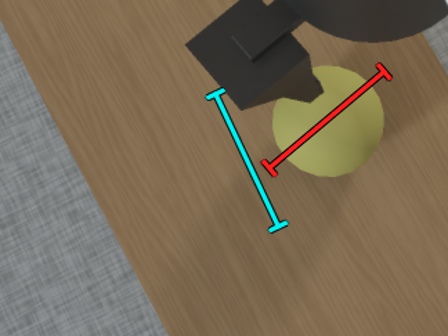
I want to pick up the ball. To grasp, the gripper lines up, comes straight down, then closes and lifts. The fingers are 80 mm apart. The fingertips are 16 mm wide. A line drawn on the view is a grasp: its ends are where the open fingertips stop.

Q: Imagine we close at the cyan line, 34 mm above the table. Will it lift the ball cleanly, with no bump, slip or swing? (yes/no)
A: no
